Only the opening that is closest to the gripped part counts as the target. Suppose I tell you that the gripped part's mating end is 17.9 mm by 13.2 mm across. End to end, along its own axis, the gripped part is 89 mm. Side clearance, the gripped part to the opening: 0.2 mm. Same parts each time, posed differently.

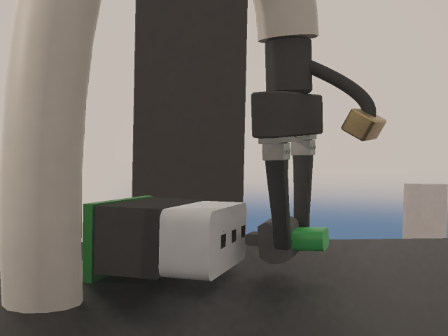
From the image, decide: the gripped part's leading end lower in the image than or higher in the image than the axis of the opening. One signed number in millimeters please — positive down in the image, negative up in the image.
7.5
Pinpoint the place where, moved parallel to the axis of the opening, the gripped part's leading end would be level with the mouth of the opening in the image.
(243, 238)
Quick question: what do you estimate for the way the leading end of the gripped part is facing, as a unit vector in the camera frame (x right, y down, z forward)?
[-0.93, 0.04, 0.36]

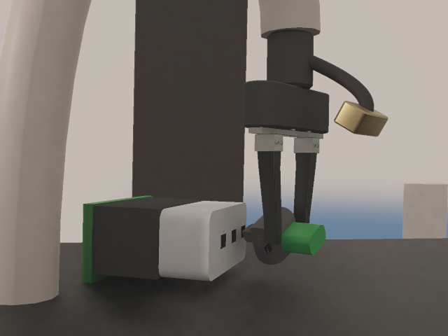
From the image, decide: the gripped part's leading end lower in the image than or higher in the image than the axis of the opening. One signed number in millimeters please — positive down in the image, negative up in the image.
0.5
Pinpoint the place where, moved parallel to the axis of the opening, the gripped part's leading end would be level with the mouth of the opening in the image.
(242, 232)
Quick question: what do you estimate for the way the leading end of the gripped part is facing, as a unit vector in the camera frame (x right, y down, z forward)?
[-0.80, -0.02, 0.60]

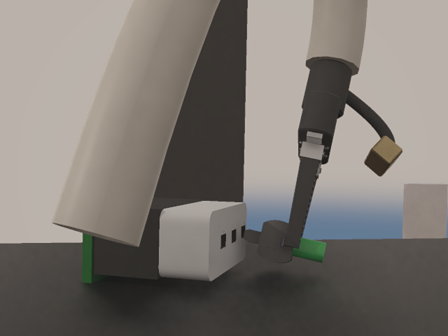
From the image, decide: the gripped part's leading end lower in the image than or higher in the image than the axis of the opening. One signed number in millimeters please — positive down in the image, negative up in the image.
3.1
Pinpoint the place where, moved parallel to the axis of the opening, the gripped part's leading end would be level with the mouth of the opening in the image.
(241, 234)
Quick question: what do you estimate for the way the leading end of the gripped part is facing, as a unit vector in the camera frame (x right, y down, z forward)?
[-0.96, -0.21, 0.18]
